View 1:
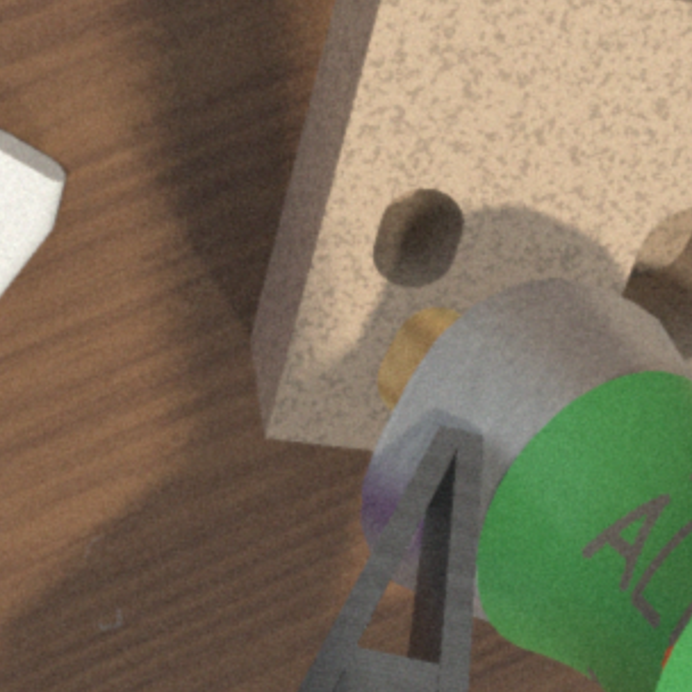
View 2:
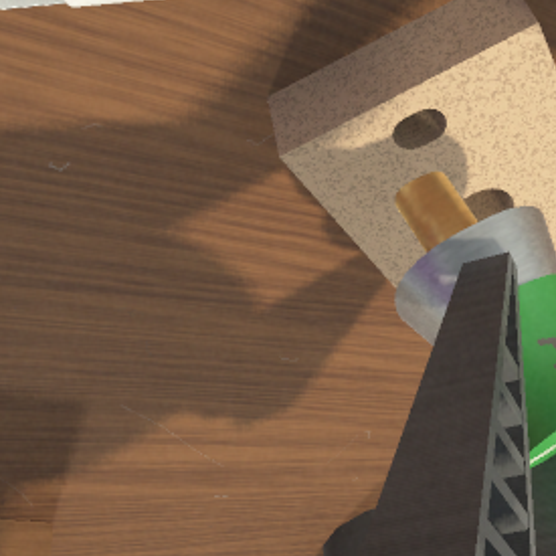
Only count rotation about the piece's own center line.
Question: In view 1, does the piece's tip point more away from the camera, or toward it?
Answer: Away

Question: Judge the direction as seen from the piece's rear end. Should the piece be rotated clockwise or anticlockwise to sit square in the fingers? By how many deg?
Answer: 11 deg anticlockwise

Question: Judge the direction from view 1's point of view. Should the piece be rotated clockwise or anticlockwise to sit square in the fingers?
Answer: Anticlockwise

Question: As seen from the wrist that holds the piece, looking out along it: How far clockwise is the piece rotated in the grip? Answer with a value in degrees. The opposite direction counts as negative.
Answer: 11
